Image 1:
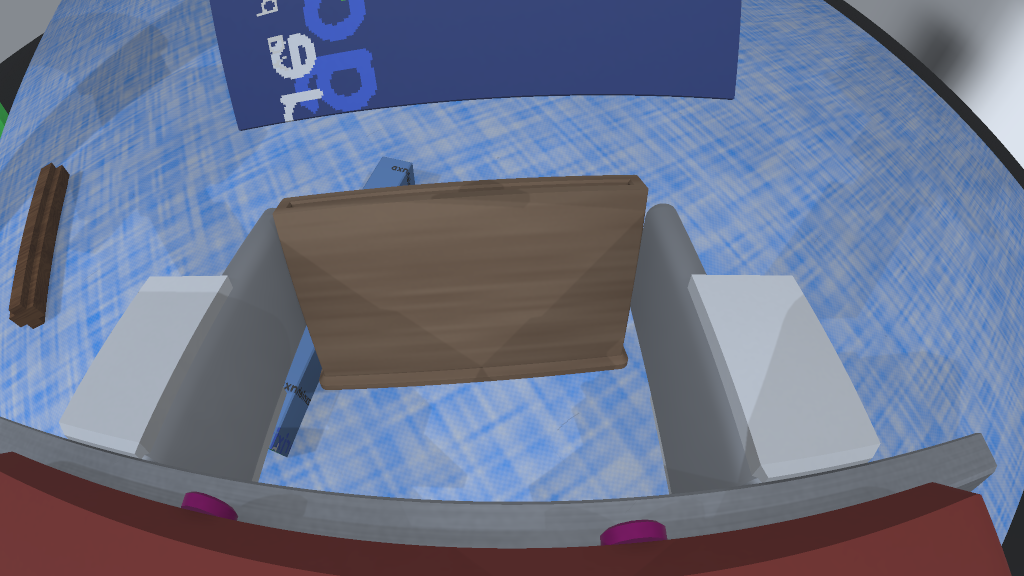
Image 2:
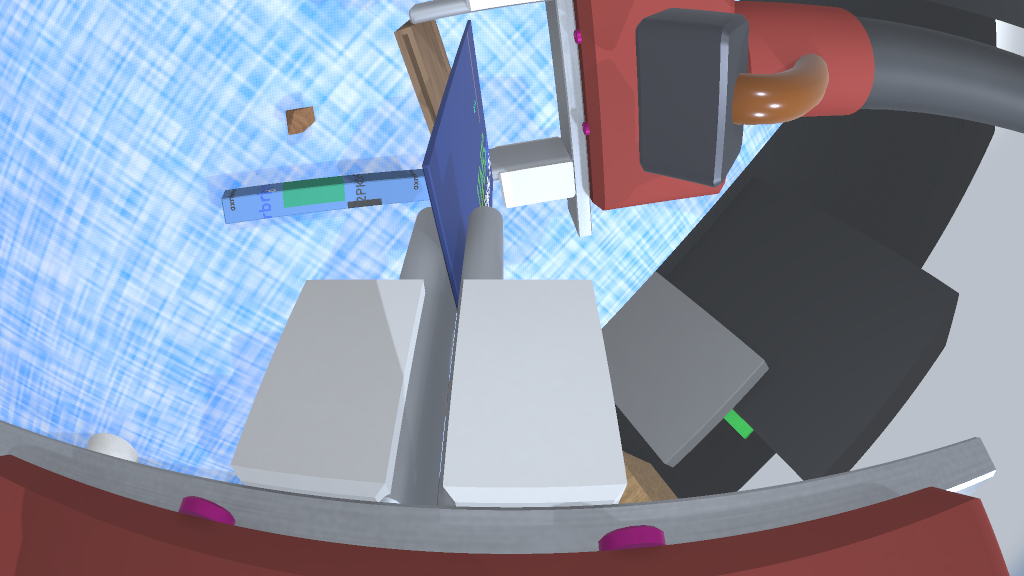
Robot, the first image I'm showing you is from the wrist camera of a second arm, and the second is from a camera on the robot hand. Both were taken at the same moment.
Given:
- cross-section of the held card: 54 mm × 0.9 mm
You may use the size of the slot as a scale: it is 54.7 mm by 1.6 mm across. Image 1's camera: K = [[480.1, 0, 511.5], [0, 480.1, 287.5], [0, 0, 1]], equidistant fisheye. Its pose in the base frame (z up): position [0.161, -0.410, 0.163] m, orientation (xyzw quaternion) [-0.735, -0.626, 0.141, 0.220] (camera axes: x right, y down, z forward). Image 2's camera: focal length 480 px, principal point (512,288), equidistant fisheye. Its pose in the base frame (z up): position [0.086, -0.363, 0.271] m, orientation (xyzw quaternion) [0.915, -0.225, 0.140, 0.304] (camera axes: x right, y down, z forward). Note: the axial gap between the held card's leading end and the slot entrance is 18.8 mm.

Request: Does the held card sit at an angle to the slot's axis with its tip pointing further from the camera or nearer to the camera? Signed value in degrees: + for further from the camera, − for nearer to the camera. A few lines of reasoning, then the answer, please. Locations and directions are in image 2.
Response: Tip at (481,105)
50 mm back along its center line: (472,192)
If it were straight, that would be at (469,182)
The difference has a component of 9.4 px further from the camera
At about 4.1 px/mm, that's 9.4 / 4.1 = 2.3 mm
Its rear end leans asin(2.3 / 50) = 3° that way, so its tip points nearer to the camera
Answer: -3

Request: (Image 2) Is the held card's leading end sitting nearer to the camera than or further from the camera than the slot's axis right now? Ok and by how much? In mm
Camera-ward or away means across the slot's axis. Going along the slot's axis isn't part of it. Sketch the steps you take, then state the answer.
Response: Image 2: tip at (481,105), slot at (429,107)
Image 1: tip at (469,99), slot at (458,189)
Let g be the gap along the axis, d the offset away from image 2's camera, and s the offset to the right in image 2
s ≈ 15.7 mm
In image 2 it looks -6.8 mm out along the axis: 0.36 g + 0.92 d - 0.12 s = -6.8
In image 1 it looks 9.0 mm out along the axis: 0.91 g + 0.23 d - 0.34 s = 9.0
Solving: g = 19.0 mm, d = -12.8 mm
Answer: 12.8 mm nearer

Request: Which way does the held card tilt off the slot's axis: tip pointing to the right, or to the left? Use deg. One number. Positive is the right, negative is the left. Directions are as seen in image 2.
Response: -1

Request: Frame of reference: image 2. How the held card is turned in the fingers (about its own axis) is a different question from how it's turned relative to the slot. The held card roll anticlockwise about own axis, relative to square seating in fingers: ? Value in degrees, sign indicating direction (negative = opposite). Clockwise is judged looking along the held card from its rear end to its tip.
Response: 6

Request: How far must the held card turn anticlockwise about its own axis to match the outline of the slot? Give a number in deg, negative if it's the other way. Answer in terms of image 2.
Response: 9

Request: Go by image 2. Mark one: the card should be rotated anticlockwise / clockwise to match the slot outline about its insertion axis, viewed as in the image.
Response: anticlockwise
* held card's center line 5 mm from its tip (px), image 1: (464,51)
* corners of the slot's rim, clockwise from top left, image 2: (402,38), (407,36), (454,172), (450,173)
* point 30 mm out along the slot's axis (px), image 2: (415,142)
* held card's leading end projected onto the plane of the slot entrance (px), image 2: (484,87)
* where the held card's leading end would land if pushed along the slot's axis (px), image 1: (477,257)
